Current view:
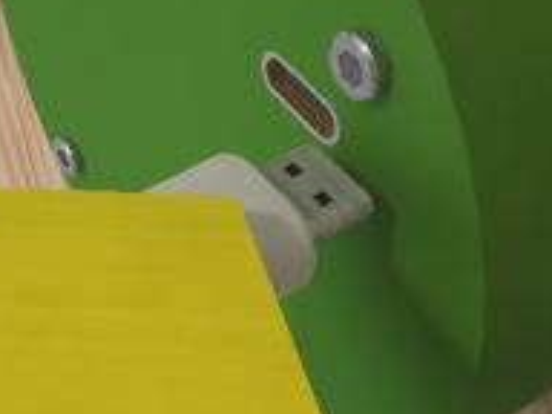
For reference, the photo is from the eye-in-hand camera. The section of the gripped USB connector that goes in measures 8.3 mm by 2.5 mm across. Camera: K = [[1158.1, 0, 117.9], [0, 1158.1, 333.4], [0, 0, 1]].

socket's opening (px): [299, 97]
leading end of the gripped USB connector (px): [340, 178]
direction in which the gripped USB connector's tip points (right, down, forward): [0.84, -0.45, 0.30]
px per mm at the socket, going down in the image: 12.4
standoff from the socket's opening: 2.5 mm
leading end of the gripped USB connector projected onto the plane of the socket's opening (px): [365, 165]
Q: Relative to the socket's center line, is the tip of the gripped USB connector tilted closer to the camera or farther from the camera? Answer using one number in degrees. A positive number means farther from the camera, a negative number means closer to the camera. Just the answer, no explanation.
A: -0.1
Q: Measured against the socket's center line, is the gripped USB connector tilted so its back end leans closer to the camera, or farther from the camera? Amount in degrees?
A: 0.1° farther
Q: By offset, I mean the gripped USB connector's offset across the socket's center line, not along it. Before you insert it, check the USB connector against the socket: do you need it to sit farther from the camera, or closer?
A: Farther
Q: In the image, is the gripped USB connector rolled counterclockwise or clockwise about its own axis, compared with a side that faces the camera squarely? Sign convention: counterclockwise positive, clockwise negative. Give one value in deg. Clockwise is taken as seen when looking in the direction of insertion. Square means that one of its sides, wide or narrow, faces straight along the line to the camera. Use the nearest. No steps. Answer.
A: 35.7
